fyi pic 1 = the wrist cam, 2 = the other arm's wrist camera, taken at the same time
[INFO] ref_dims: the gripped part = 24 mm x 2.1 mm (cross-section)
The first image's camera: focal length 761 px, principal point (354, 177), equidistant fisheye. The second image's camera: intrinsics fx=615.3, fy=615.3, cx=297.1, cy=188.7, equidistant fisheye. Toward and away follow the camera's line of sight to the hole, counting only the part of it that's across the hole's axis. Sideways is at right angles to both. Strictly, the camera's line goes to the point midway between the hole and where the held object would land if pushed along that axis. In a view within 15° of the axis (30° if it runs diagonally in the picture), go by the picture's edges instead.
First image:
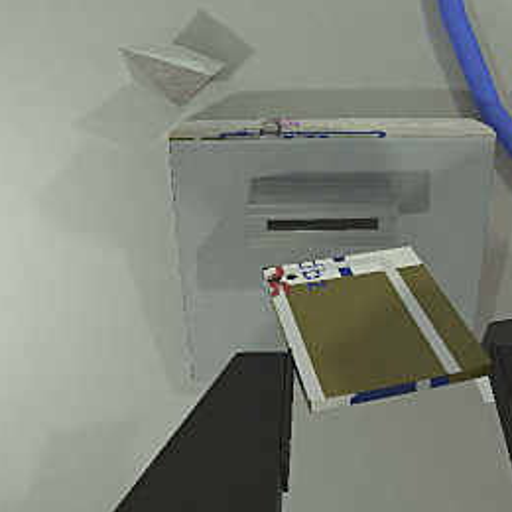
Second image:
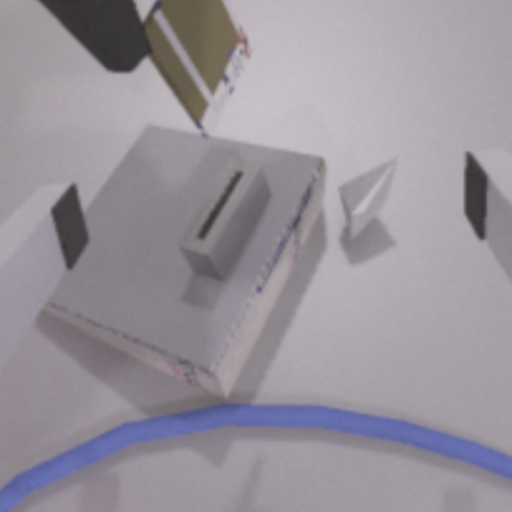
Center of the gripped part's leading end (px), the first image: (337, 262)
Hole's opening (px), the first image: (323, 225)
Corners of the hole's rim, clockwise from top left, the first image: (266, 220), (379, 218), (378, 229), (267, 231)
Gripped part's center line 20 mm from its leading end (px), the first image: (375, 334)
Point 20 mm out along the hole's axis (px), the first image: (328, 273)
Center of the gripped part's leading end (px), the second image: (229, 92)
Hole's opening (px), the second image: (220, 203)
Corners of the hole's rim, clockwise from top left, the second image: (235, 170), (243, 172), (203, 239), (195, 237)
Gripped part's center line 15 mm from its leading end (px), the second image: (203, 46)
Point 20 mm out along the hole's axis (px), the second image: (198, 155)
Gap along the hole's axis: 44.7 mm
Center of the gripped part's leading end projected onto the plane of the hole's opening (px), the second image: (274, 216)
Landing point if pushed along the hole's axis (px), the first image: (323, 153)
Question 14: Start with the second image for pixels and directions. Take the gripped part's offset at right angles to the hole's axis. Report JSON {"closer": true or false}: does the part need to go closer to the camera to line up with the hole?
{"closer": false}
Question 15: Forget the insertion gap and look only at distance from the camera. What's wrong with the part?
Too close to the camera.
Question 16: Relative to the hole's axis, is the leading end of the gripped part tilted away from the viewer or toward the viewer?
Away
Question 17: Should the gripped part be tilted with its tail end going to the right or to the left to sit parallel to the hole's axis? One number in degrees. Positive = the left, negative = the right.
-7
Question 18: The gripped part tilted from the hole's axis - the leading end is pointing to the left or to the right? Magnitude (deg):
7° right
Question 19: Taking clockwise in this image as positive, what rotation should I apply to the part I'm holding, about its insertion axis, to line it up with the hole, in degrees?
+2°
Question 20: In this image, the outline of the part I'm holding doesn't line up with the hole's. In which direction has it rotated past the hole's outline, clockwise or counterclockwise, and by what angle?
Counterclockwise, 2°.
